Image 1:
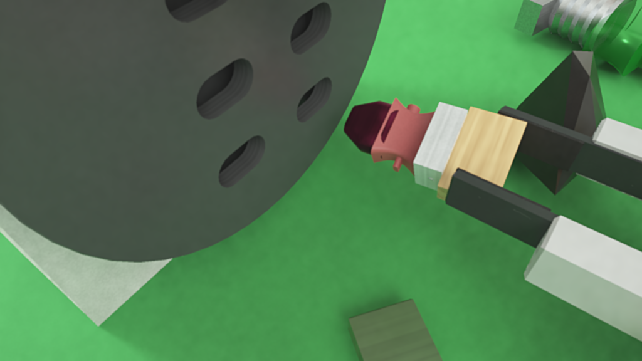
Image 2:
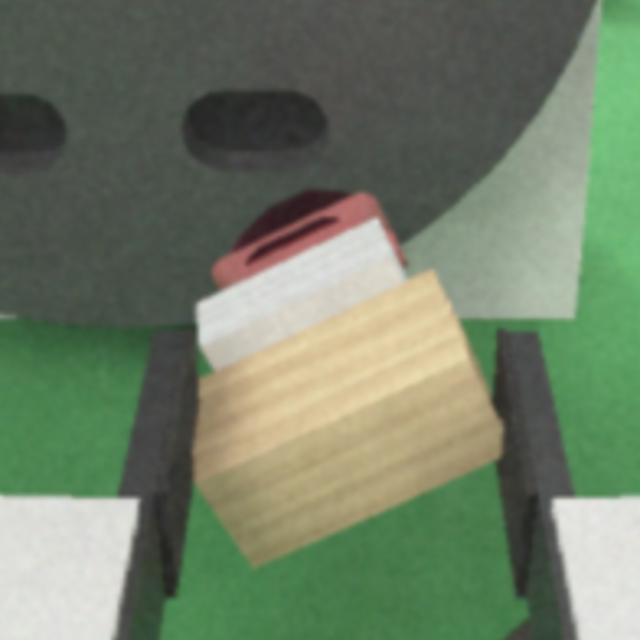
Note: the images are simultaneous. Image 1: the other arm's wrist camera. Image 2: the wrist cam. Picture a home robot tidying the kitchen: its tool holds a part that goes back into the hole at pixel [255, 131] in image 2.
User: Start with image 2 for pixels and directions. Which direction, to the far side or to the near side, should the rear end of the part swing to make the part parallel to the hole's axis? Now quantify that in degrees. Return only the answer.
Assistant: far side, 1°

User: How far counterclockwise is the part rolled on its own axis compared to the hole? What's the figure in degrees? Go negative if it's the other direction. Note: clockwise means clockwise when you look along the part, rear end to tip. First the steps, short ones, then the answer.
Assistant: Across its tip, its midline runs from (260, 234) to (332, 199)
Matched to the hole, that would run from (256, 219) to (336, 214)
So it's rolled about 25° counterclockwise
Answer: 25

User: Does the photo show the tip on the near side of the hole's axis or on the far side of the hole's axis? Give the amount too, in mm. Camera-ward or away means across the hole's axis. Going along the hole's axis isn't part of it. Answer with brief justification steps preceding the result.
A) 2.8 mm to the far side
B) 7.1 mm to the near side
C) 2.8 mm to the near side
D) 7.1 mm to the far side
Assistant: Image 2: tip at (296, 217), hole at (255, 131)
Image 1: tip at (350, 119), hole at (314, 99)
Let g be the gap along the axis, d the offset away from image 2's camera, and s the offset to the right in image 2
s ≈ 7.2 mm
In image 2 it looks 10.9 mm out along the axis: 0.4 g + 0.92 d - 0.04 s = 10.9
In image 1 it looks 15.0 mm out along the axis: 0.87 g + 0.3 d + 0.39 s = 15.0
Solving: g = 11.6 mm, d = 7.1 mm
Answer: D

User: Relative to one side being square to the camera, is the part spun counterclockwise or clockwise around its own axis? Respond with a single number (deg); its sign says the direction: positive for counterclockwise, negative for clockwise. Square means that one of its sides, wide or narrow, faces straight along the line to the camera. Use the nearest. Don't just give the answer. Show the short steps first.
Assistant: Across its tip, its midline runs from (260, 234) to (332, 199)
Square to the camera, that would run from (257, 226) to (335, 207)
So it's rolled about 14° counterclockwise
Answer: 14

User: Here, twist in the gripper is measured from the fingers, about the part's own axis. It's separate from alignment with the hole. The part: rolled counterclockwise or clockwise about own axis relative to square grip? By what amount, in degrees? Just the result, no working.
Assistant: counterclockwise, 25°

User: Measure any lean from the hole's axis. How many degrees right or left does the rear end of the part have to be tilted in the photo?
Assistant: 8° left.

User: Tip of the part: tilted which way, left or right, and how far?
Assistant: 8° to the left
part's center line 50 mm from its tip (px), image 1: (483, 162)
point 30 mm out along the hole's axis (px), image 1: (385, 131)
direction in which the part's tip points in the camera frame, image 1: [-0.88, -0.34, 0.34]
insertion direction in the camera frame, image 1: [-0.80, -0.43, 0.41]
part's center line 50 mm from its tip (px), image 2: (345, 422)
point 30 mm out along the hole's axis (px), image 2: (240, 226)
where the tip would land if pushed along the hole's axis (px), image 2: (299, 181)
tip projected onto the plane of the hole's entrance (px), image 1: (325, 108)
